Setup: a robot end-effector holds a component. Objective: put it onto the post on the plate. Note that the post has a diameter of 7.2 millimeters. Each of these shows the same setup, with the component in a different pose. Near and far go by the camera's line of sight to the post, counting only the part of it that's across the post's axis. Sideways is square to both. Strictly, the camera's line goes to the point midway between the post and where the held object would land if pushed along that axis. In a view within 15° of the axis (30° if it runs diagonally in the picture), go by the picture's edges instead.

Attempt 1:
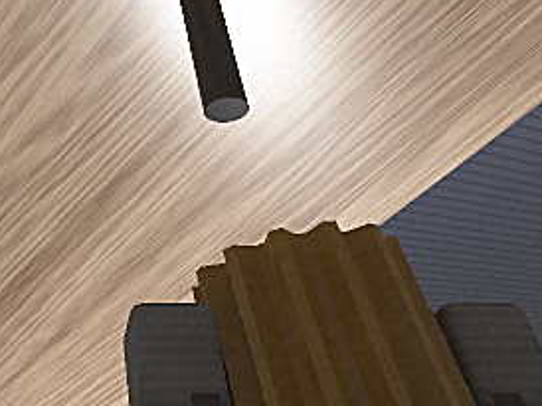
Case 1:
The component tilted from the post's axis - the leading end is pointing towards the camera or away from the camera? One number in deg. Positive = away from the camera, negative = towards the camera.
-2
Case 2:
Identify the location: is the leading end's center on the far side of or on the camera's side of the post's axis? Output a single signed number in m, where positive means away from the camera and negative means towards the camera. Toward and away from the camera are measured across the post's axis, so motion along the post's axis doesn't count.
0.002
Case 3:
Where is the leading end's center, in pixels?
x=294, y=269

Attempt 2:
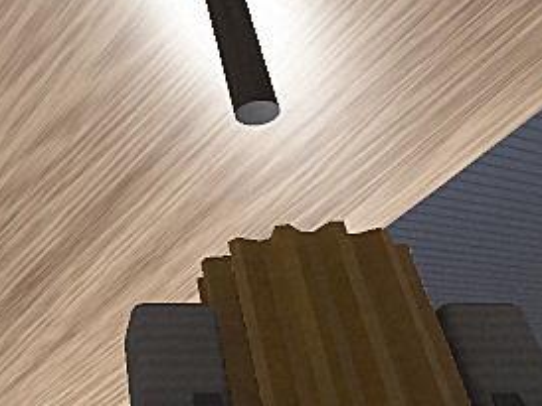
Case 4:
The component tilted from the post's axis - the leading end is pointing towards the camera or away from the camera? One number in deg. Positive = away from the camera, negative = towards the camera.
0
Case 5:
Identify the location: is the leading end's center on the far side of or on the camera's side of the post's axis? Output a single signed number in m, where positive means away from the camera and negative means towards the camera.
0.000
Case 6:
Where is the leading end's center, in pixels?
x=301, y=269

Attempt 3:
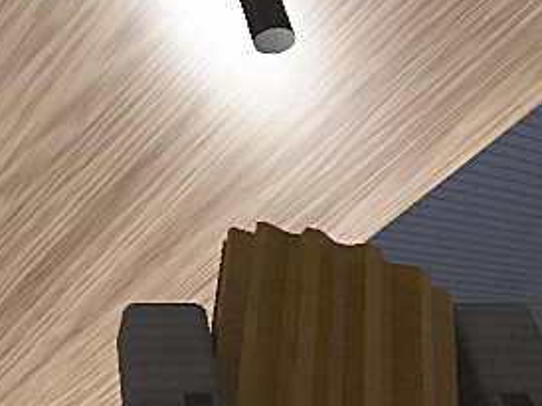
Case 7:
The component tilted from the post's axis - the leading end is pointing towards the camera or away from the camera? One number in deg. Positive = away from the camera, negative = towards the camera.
-2
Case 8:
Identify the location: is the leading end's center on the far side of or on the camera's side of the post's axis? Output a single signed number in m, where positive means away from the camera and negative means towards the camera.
0.001
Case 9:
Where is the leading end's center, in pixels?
x=331, y=270

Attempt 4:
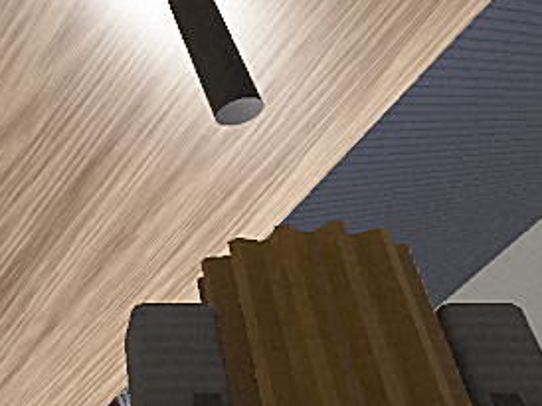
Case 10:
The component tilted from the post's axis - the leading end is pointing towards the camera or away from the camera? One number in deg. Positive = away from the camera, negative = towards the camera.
5
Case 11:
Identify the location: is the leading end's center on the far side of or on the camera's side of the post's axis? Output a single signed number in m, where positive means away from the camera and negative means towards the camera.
0.012
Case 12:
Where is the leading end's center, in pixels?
x=301, y=269

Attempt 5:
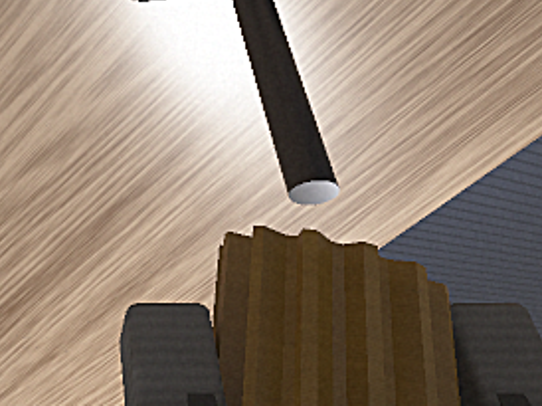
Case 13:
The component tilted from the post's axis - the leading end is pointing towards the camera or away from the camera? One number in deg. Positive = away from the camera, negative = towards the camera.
-2
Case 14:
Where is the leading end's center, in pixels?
x=327, y=270

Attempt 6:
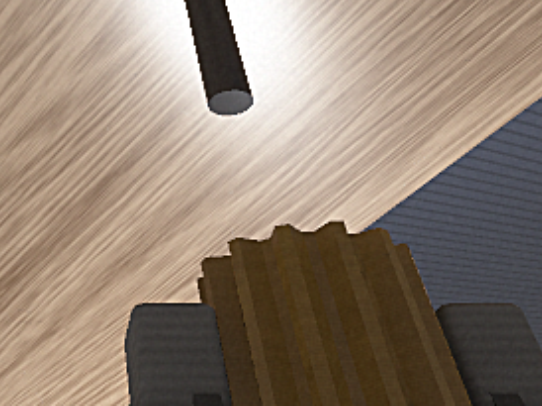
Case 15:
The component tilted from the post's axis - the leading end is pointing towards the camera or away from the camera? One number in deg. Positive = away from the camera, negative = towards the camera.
0
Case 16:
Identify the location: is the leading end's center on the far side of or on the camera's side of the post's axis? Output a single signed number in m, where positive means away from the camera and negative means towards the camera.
0.003
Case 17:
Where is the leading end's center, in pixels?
x=301, y=269

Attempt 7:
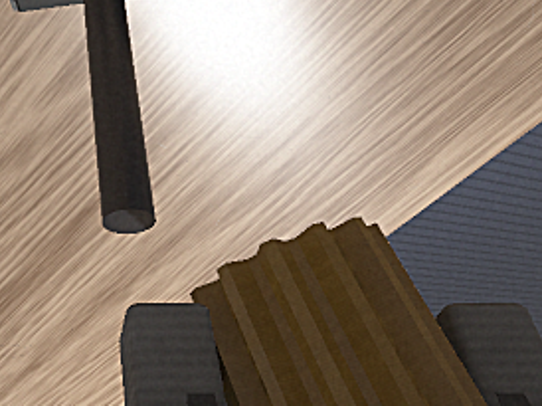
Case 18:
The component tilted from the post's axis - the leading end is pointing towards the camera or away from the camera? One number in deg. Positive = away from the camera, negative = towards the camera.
-5
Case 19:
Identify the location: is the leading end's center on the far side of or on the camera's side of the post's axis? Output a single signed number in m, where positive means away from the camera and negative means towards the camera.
0.010
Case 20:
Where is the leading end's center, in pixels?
x=282, y=270

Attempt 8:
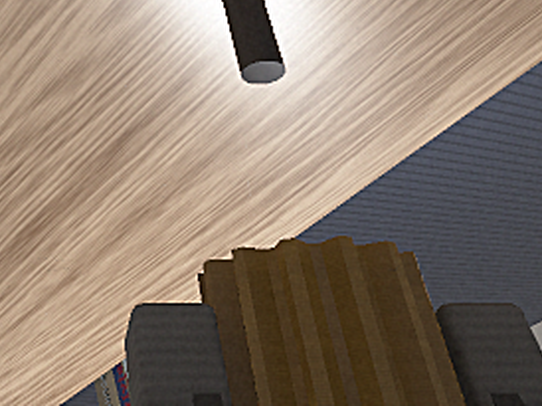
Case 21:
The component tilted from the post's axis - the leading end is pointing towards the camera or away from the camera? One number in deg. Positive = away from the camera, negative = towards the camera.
-4
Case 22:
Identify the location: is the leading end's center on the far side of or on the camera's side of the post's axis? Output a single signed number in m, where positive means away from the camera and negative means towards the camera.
0.000
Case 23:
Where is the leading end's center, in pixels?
x=303, y=268
